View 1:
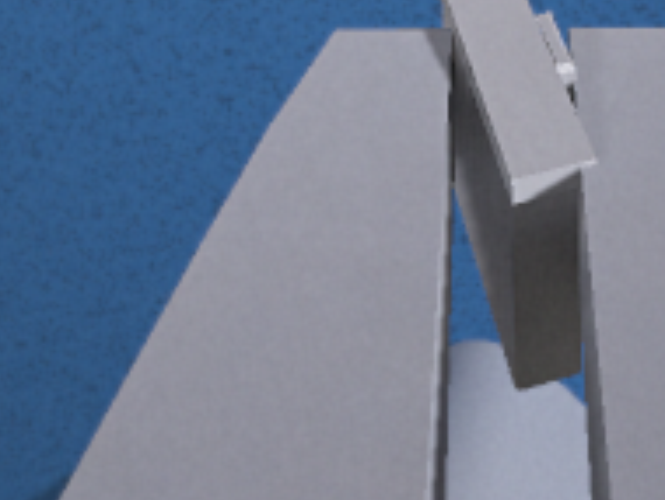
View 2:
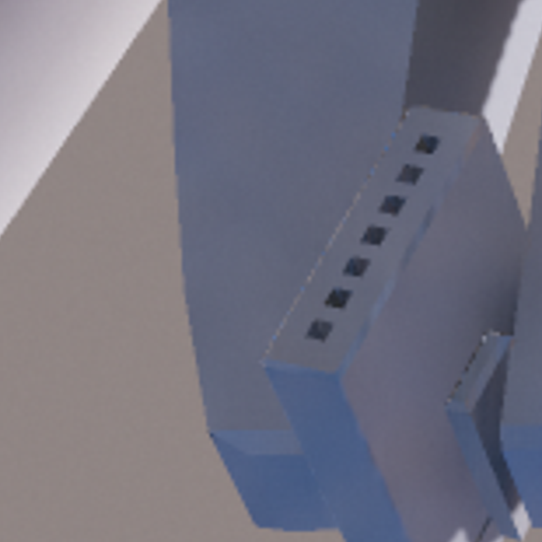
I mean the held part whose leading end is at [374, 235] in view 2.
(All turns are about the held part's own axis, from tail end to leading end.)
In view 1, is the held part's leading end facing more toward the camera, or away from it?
away
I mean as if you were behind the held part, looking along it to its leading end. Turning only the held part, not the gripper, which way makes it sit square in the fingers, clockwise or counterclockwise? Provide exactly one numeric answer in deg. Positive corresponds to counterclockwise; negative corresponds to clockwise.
-16
